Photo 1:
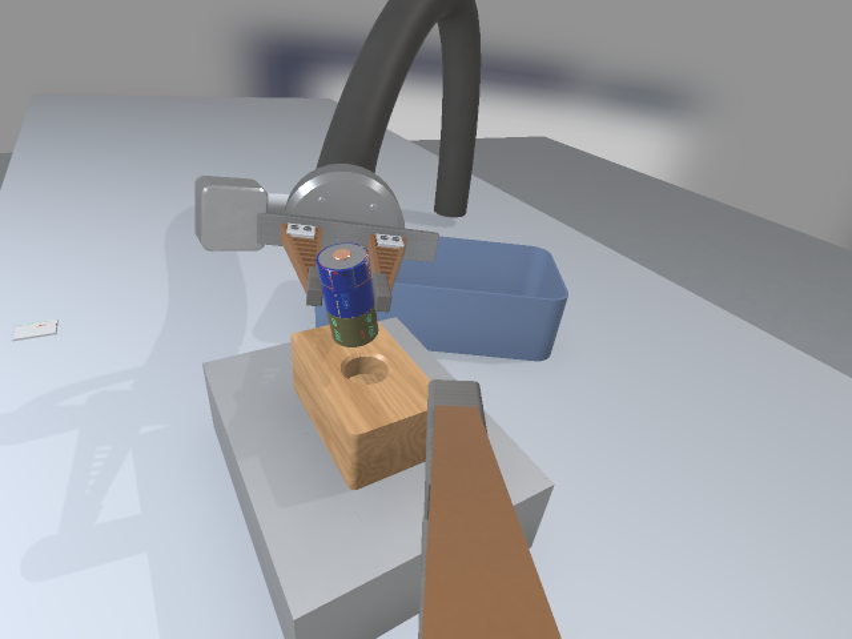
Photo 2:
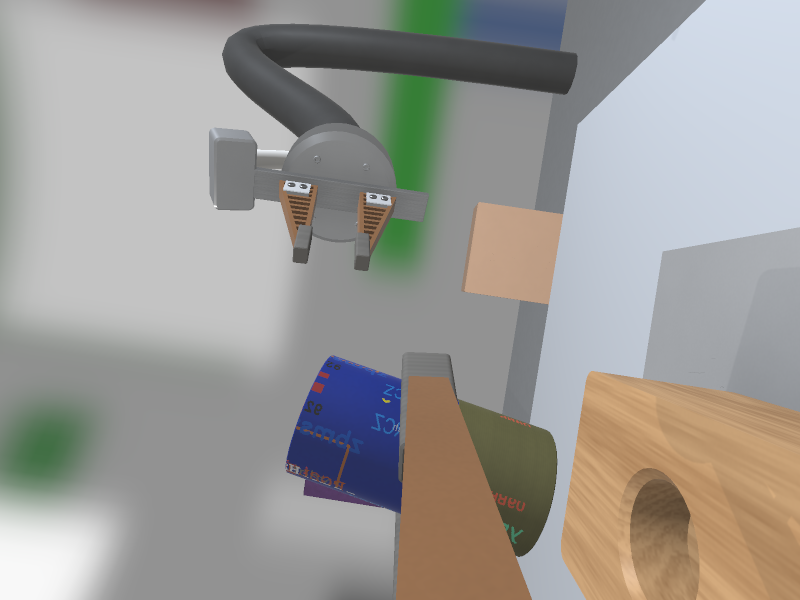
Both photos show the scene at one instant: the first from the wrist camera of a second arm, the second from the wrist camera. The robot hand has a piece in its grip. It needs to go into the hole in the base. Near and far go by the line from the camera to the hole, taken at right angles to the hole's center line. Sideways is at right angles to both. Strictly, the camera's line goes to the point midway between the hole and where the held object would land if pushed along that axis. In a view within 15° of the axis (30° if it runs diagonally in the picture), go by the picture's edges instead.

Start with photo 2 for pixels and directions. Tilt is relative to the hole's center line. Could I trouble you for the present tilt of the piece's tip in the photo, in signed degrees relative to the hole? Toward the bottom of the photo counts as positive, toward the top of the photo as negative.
+10°

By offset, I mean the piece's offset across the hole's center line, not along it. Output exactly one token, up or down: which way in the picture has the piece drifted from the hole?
up

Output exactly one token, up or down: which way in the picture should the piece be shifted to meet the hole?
down

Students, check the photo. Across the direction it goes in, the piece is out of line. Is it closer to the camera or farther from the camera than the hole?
Closer

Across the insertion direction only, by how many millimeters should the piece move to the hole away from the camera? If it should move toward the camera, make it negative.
+3.6 mm

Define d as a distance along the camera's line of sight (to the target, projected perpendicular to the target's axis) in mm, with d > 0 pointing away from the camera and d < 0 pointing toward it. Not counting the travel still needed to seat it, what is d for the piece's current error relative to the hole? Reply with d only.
-3.6
